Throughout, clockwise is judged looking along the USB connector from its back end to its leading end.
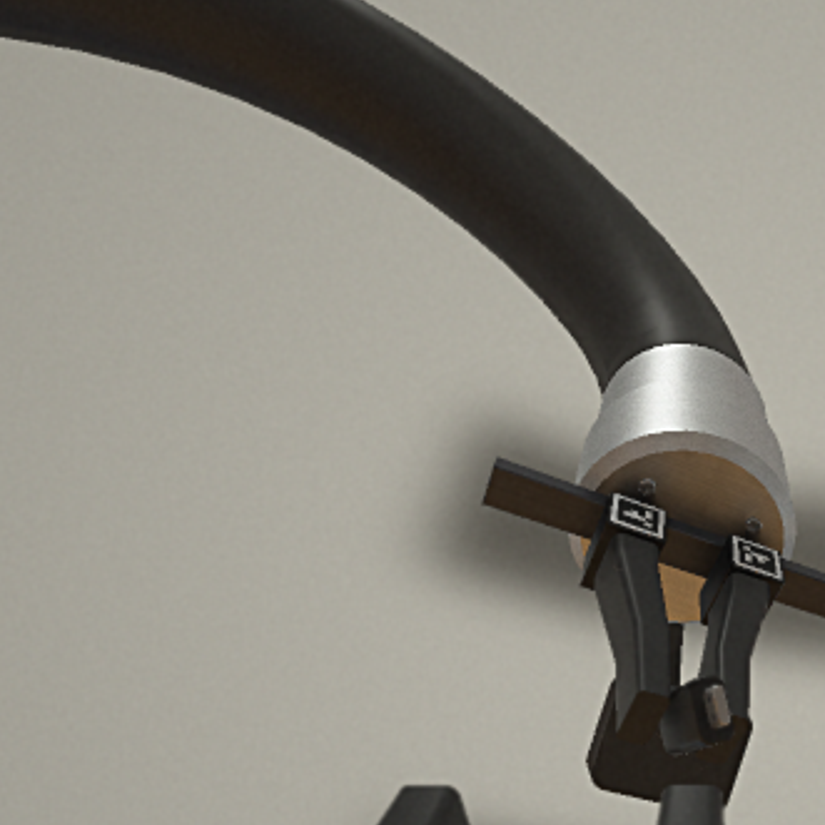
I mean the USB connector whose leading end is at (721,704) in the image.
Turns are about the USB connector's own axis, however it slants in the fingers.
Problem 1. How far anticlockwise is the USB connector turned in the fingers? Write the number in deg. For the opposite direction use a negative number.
-27
